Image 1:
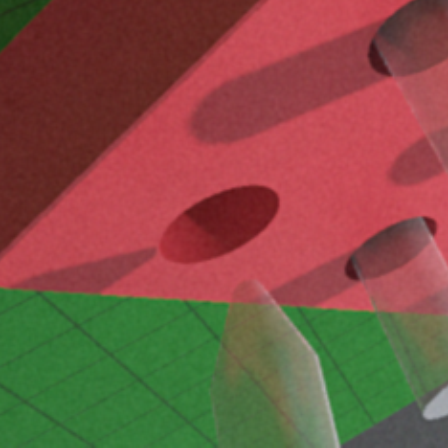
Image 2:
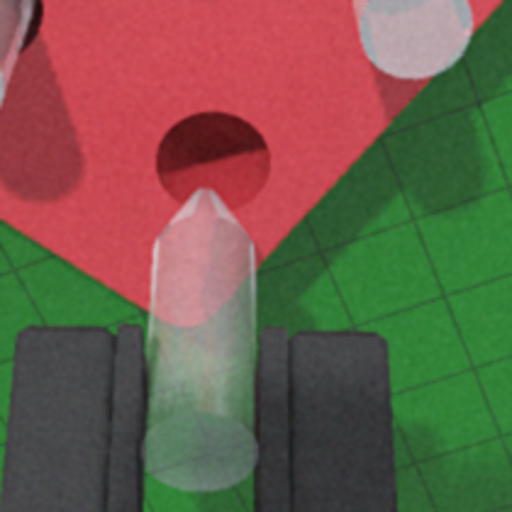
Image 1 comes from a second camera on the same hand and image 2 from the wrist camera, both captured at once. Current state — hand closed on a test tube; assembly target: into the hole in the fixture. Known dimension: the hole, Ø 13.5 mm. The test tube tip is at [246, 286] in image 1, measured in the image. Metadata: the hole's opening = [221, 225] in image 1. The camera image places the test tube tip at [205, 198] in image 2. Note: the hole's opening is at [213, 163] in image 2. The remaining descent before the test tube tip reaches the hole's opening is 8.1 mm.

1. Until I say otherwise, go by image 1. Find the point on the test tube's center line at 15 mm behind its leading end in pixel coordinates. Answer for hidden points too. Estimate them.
[276, 432]
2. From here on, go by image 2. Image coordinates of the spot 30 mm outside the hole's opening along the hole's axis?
[210, 308]
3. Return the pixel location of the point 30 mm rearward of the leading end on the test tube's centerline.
[201, 397]
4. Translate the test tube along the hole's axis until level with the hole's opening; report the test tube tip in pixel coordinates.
[206, 163]
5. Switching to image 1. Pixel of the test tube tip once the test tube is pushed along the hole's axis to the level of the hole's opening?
[221, 220]
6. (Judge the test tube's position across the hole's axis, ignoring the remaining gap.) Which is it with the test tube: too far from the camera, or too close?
Too close to the camera, 0.8 mm.
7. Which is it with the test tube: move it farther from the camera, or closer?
Move it farther from the camera, 0.8 mm.
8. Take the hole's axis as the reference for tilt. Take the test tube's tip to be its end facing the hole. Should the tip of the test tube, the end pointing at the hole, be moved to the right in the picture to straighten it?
No
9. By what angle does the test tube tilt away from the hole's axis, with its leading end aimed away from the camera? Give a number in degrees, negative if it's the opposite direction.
2
